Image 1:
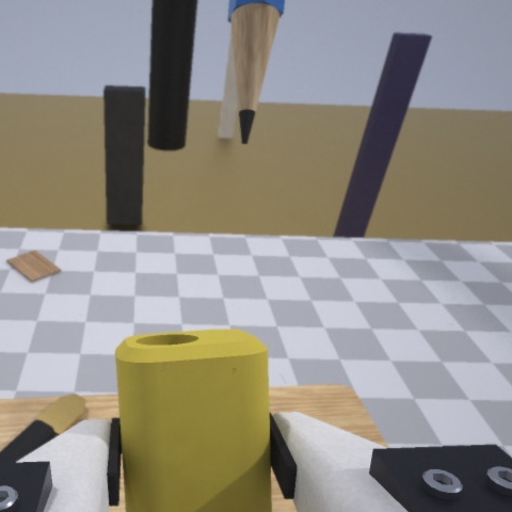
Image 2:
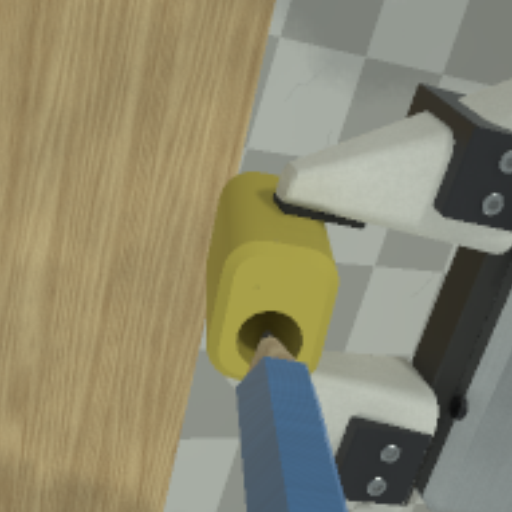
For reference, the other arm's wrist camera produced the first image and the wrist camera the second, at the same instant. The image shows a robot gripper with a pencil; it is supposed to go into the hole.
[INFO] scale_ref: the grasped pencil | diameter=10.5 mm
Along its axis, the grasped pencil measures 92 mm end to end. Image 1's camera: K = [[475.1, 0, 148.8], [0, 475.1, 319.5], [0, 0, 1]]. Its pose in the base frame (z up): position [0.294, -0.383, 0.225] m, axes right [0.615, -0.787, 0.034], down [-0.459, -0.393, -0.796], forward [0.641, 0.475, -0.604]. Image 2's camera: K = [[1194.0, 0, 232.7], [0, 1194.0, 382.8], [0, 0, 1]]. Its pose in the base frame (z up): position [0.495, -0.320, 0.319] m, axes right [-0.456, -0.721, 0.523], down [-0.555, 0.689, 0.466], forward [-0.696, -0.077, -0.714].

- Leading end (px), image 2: (267, 334)
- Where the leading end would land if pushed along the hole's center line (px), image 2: (256, 241)
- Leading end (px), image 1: (244, 143)
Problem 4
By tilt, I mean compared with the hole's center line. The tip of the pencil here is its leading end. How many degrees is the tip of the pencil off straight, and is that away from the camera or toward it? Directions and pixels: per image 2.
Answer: 7.2°, away from the camera
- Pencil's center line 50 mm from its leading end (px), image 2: (294, 490)
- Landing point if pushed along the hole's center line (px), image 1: (250, 328)
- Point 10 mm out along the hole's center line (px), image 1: (164, 285)
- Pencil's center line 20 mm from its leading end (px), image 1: (253, 34)
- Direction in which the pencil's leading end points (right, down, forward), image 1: [-0.07, 0.99, 0.09]
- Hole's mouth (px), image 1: (167, 339)
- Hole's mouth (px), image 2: (269, 341)
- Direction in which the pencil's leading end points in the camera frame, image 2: [-0.03, -0.36, 0.93]
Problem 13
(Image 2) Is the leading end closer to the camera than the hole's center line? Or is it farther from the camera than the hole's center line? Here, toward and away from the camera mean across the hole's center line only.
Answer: Closer
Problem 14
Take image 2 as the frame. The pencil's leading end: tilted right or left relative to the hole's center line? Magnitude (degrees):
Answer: Left, 1.2°
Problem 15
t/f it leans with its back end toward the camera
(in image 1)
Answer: false
